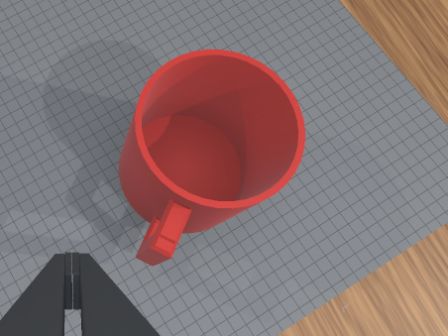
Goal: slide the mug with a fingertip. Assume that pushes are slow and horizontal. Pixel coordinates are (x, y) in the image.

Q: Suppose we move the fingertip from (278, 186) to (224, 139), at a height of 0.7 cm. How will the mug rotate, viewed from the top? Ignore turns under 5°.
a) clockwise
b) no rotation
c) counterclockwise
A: c
